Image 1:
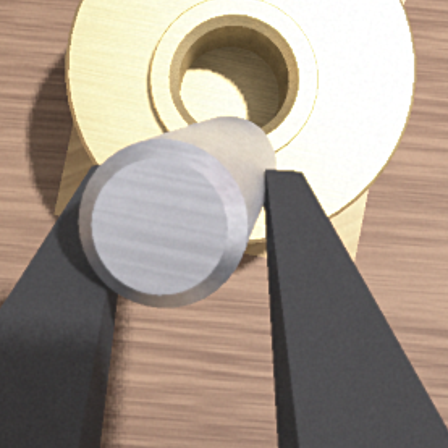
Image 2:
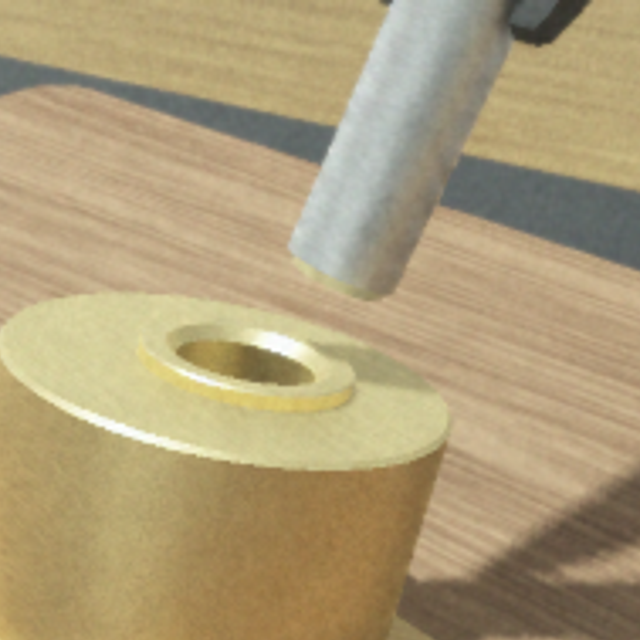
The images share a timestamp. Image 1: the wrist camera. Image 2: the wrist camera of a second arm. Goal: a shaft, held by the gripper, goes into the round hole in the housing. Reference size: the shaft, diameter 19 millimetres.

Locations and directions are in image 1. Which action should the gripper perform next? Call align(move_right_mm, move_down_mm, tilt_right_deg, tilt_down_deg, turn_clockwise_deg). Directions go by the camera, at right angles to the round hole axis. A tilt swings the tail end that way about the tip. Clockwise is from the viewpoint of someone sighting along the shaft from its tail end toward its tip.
align(1.7, -18.4, 8, -9, 0)
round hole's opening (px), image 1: [234, 78]
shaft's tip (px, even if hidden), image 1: [228, 164]
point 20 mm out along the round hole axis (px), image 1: [238, 60]
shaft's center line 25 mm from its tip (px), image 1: [213, 177]
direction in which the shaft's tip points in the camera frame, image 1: [0.14, -0.11, 0.98]
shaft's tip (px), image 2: [335, 281]
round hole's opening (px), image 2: [248, 353]
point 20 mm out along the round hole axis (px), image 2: [276, 224]
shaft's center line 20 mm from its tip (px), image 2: [392, 157]
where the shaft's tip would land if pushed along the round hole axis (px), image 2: [321, 341]
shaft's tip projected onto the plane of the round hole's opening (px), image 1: [226, 167]
